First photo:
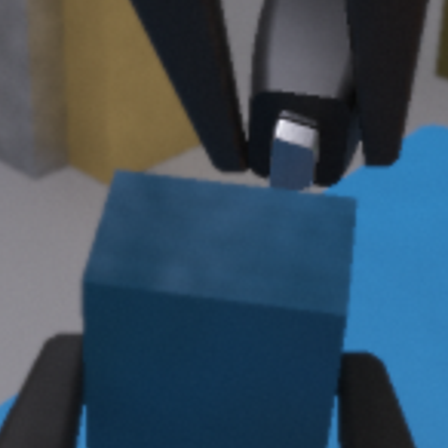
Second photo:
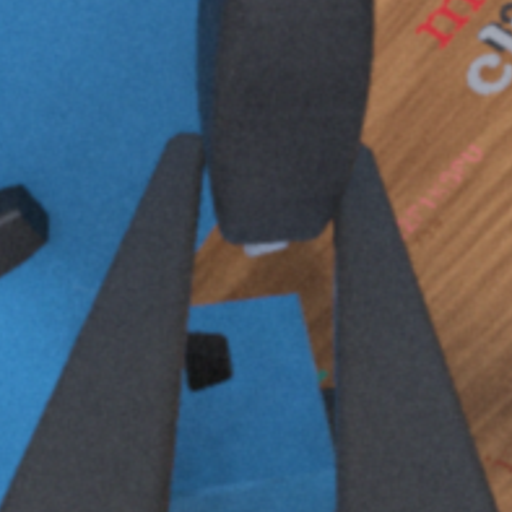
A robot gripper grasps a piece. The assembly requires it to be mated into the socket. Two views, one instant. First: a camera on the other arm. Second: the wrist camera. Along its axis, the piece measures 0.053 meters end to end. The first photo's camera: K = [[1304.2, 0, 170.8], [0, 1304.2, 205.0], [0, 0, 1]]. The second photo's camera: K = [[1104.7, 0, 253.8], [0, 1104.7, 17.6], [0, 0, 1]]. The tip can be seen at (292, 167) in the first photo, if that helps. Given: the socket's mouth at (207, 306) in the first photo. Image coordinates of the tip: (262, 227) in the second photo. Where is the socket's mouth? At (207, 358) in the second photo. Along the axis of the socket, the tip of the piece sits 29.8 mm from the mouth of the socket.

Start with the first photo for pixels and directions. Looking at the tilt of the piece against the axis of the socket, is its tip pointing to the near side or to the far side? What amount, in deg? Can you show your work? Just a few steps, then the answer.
Tip at (292, 167)
30 mm back along its center line: (316, 52)
If it were straight, that would be at (309, 49)
The difference has a component of 2.1 px to the far side
At about 5.32 px/mm, that's 2.1 / 5.32 = 0.4 mm
Its rear end leans asin(0.4 / 30) = 1° that way, so its tip points to the near side
Final answer: 1° to the near side
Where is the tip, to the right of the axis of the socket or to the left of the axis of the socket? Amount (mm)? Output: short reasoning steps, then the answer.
Tip at (292, 167), socket at (207, 306)
Gap along the axis ≈ 29.8 mm
Pushed straight in, it lands at (270, 316)
Its miss has a component of 63.8 px right
Scale that way ≈ 8.09 px/mm
Offset = 63.8 / 8.09 = 7.9 mm
Final answer: 7.9 mm right
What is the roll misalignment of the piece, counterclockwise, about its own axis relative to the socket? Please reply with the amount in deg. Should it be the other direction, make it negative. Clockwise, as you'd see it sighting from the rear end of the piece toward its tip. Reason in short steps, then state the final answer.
Across its tip, its midline runs from (271, 164) to (313, 170)
Matched to the socket, that would run from (271, 164) to (313, 170)
So it's rolled about 0°
Final answer: 0
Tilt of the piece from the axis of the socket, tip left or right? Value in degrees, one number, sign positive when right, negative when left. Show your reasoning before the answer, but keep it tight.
Tip at (292, 167)
30 mm back along its center line: (316, 52)
If it were straight, that would be at (309, 49)
The difference has a component of 7.9 px right
At about 6.35 px/mm, that's 7.9 / 6.35 = 1.2 mm
Its rear end leans asin(1.2 / 30) = 2° that way, so its tip points left
Final answer: -2
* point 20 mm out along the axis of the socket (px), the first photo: (227, 203)
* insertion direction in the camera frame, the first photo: [-0.16, 0.64, -0.75]
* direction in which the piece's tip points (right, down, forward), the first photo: [-0.20, 0.62, -0.75]
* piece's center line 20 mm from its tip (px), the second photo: (273, 124)
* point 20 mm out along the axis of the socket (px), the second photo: (206, 280)
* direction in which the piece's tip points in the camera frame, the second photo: [-0.06, 0.77, 0.63]
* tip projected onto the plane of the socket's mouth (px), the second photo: (257, 350)
